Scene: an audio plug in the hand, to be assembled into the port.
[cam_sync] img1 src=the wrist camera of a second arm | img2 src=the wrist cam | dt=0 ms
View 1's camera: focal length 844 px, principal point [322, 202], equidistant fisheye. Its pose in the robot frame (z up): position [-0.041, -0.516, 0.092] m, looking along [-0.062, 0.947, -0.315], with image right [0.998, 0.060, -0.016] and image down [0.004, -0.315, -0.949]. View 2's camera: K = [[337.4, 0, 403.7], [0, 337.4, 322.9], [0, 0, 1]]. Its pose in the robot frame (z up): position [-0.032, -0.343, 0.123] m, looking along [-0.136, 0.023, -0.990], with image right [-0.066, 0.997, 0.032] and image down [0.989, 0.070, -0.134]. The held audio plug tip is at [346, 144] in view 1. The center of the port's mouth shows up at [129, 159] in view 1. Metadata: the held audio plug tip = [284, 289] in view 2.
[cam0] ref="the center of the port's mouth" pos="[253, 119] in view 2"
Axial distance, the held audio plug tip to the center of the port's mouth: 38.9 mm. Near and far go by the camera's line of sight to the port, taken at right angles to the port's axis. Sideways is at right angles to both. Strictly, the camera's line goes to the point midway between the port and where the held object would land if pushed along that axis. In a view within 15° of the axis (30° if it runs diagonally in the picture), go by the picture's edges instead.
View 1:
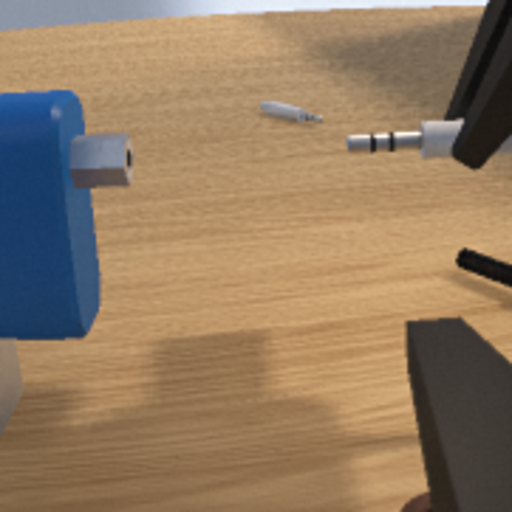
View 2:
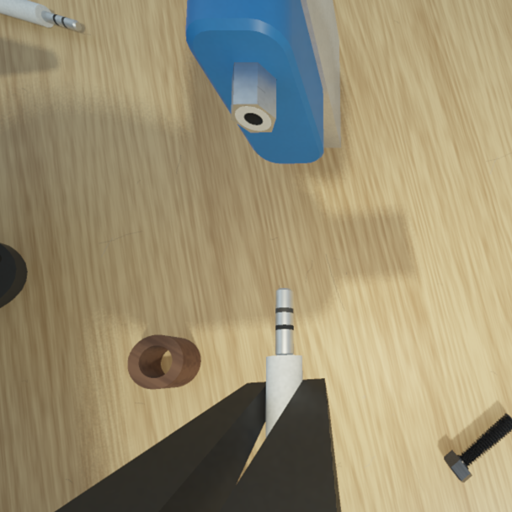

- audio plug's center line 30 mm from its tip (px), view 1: [505, 136]
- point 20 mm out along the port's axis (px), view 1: [241, 155]
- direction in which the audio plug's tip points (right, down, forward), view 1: [-1.00, 0.06, -0.04]
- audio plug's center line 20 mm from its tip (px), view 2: [284, 386]
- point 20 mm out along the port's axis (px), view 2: [251, 203]
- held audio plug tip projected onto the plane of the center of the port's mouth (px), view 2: [285, 119]
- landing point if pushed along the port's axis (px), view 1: [135, 151]
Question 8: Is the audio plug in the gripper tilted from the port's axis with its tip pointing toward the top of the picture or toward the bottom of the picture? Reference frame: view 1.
down
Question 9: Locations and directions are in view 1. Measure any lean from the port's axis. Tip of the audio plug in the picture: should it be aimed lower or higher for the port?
higher
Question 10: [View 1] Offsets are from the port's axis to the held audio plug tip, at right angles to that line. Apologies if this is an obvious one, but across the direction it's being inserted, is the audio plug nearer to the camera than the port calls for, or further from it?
further
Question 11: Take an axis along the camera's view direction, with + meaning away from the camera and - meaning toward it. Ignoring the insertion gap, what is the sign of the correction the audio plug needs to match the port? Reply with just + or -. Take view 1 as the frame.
-
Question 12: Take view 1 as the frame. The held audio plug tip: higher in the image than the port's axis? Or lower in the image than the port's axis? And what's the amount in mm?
higher, 1 mm
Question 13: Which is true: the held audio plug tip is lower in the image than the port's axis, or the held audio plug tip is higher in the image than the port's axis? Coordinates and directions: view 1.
higher
